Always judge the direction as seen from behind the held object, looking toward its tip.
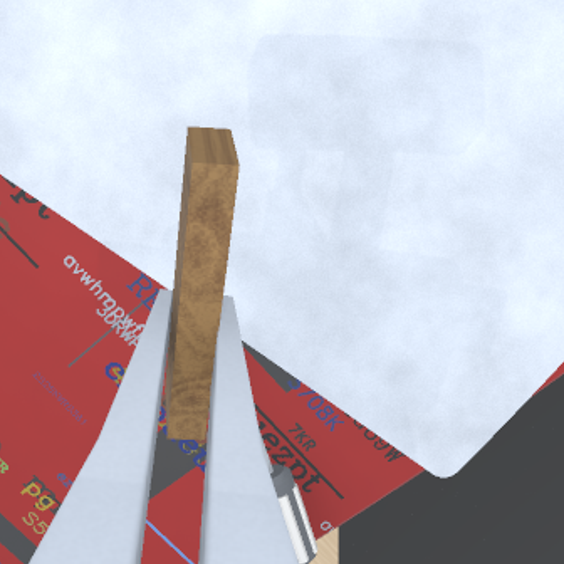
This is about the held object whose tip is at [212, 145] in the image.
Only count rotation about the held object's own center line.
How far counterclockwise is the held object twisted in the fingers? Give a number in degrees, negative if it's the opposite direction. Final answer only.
-7
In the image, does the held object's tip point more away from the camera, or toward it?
Toward
